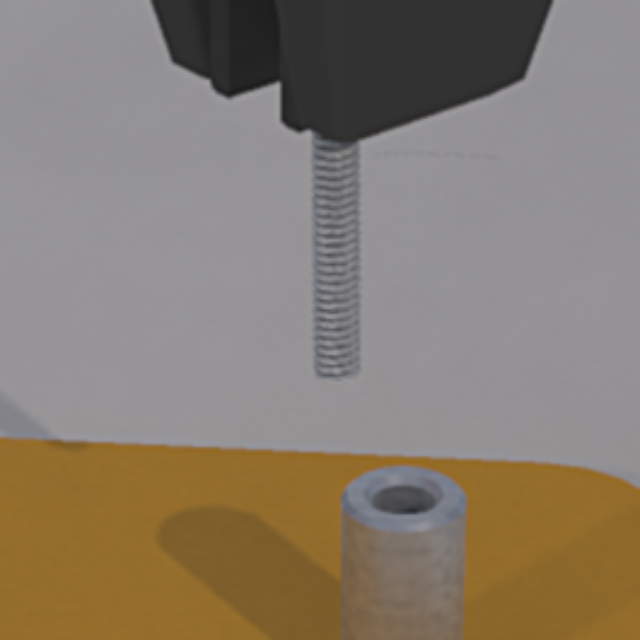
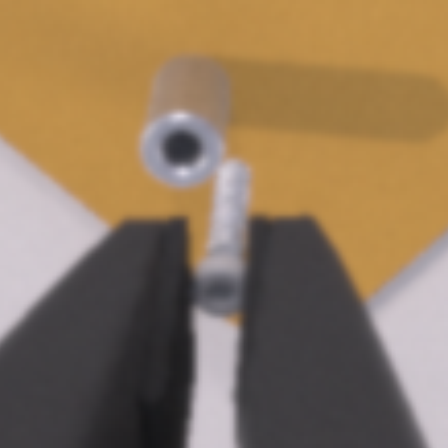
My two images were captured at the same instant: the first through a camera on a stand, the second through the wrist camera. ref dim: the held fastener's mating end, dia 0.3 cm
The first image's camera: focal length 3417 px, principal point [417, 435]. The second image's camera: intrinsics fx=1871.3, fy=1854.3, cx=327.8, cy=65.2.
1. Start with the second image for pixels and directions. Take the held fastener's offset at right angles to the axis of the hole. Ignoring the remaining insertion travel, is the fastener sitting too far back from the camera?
No.
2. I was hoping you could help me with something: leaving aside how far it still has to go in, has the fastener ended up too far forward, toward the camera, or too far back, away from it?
forward
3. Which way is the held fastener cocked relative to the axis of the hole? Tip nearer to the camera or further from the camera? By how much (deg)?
1° further
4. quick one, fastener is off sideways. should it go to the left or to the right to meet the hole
to the left
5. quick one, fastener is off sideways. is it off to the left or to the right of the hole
to the right
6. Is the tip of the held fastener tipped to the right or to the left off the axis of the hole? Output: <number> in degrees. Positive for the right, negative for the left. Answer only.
0
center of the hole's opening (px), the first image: [403, 494]
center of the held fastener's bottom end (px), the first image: [337, 374]
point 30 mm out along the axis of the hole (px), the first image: [410, 44]
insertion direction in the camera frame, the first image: [-0.02, 0.87, 0.49]
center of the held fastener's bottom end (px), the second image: [233, 174]
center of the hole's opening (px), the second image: [181, 152]
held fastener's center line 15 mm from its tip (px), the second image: [225, 255]
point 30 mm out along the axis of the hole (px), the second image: [153, 321]
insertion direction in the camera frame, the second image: [0.00, -0.41, 0.91]
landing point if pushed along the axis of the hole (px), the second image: [237, 141]
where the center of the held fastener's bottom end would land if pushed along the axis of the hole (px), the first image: [336, 467]
